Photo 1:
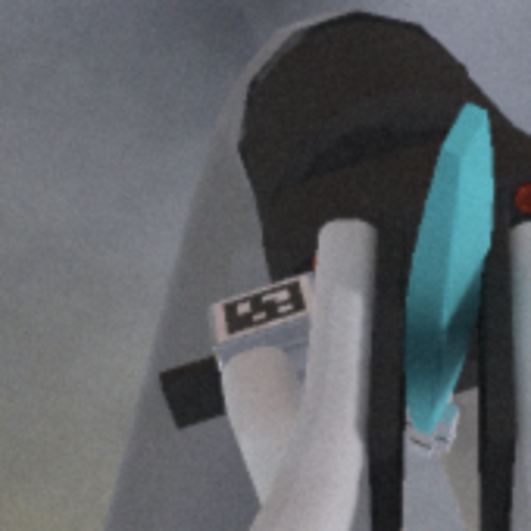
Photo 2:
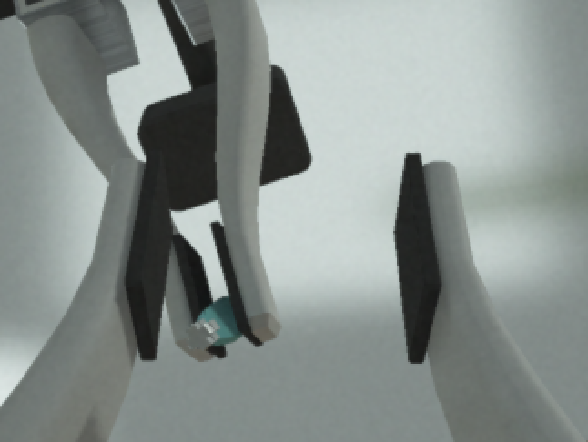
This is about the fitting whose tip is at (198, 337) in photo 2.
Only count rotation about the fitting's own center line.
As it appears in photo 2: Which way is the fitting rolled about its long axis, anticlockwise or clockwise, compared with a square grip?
anticlockwise
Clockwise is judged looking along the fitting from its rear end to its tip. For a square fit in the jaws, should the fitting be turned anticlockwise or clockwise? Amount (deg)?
25° anticlockwise
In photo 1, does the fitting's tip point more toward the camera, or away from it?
away
